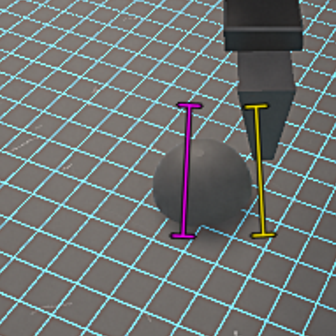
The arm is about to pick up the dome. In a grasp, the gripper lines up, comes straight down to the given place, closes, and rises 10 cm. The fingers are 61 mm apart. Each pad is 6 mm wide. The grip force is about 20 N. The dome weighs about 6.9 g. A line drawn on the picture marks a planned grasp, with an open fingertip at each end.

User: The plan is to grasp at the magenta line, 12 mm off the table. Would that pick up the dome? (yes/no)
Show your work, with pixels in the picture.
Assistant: Open fingertips: (189, 105) and (182, 236)
Way in: clear.
The fingers overlap it by 6 mm from their tips.
They meet a corner or a slope.
That's too steep for friction to hold.
Answer: no
